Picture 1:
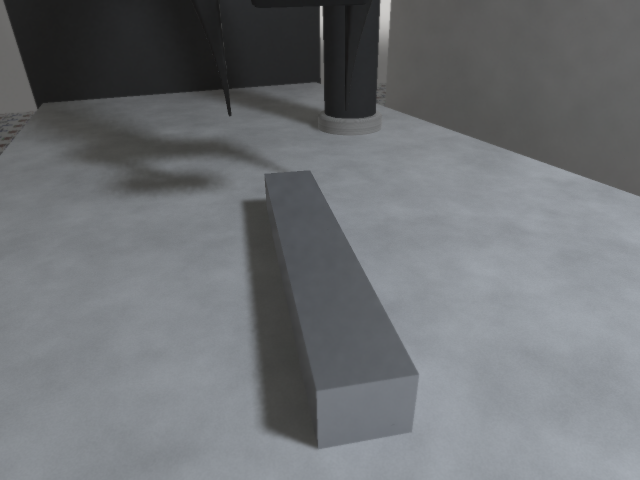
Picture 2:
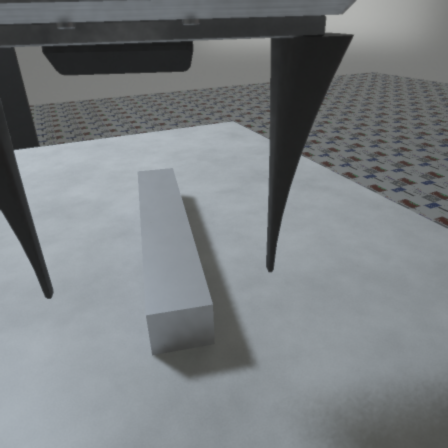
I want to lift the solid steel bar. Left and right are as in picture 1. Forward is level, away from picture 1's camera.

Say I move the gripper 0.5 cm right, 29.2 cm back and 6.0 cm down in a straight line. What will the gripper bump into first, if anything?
The solid steel bar
